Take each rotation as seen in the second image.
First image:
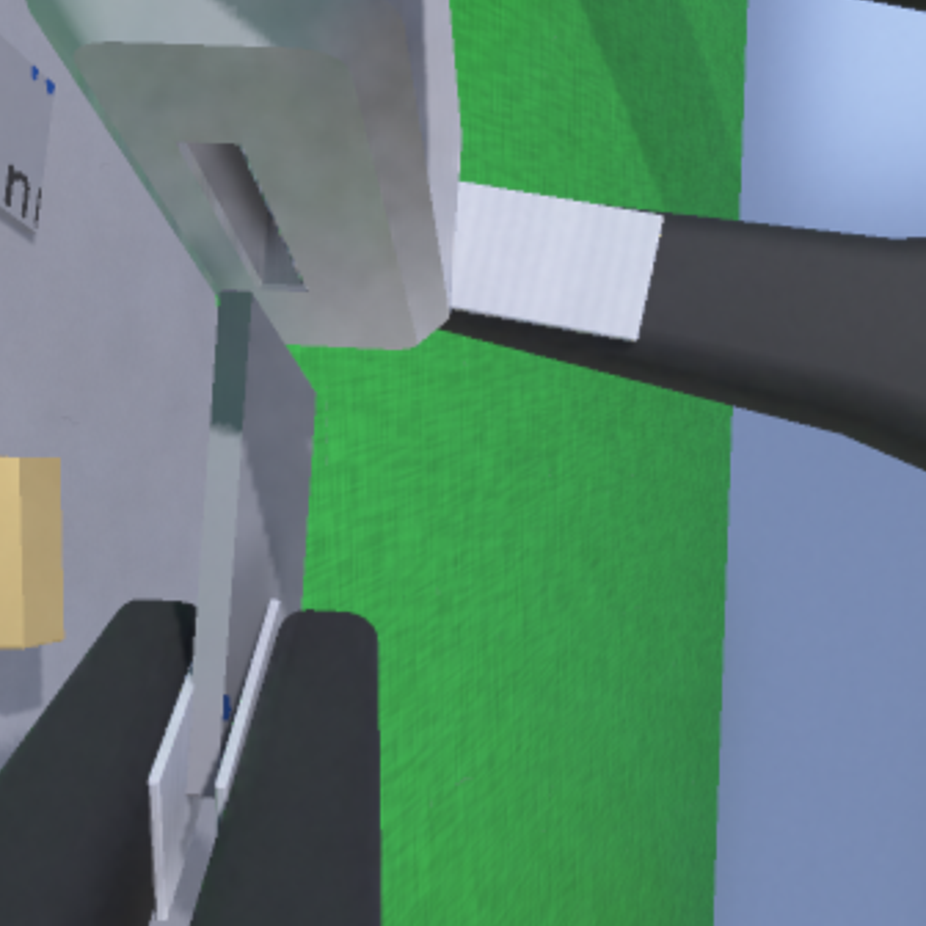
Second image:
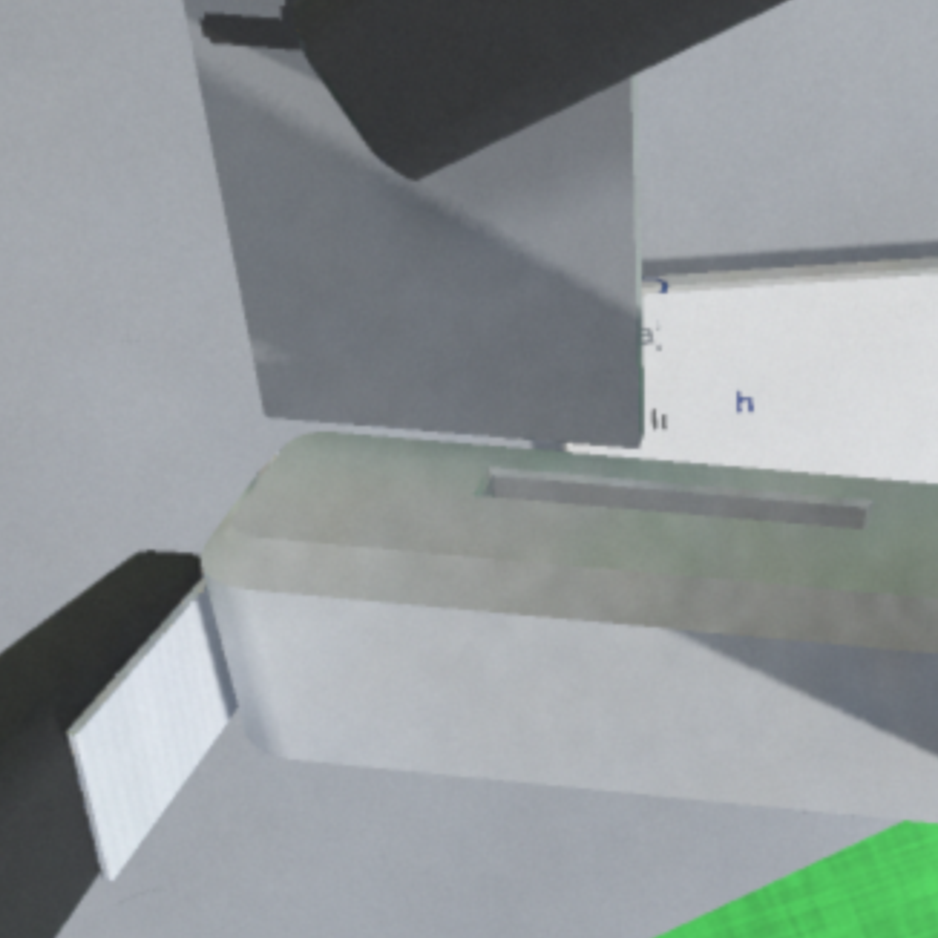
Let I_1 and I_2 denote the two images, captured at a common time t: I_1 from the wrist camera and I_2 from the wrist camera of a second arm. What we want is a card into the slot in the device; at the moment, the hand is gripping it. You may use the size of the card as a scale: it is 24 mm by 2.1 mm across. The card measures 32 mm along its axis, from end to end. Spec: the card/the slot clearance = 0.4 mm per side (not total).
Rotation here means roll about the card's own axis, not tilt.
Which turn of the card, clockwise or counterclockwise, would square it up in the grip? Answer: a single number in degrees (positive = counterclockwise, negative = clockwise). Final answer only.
-5
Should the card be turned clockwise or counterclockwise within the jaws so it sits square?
Clockwise
